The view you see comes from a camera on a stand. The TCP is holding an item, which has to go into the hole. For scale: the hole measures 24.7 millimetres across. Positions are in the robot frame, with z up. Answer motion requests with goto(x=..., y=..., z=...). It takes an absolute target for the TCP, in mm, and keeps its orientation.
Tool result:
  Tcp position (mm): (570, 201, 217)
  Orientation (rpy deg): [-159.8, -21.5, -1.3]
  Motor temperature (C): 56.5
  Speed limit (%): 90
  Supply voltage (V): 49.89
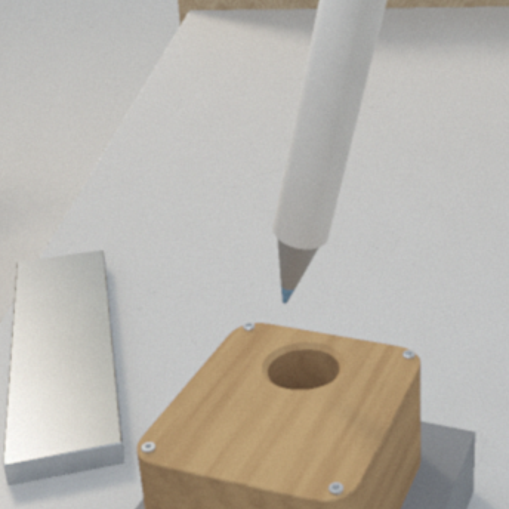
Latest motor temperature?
56.5 C
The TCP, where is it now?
(570, 201, 217)
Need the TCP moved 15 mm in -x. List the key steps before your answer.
Now at (570, 201, 217)
Move by (-15, 0, 0)
x: 570 - 15 = 555
y: 201 + 0 = 201
z: 217 + 0 = 217
Answer: goto(x=555, y=201, z=217)
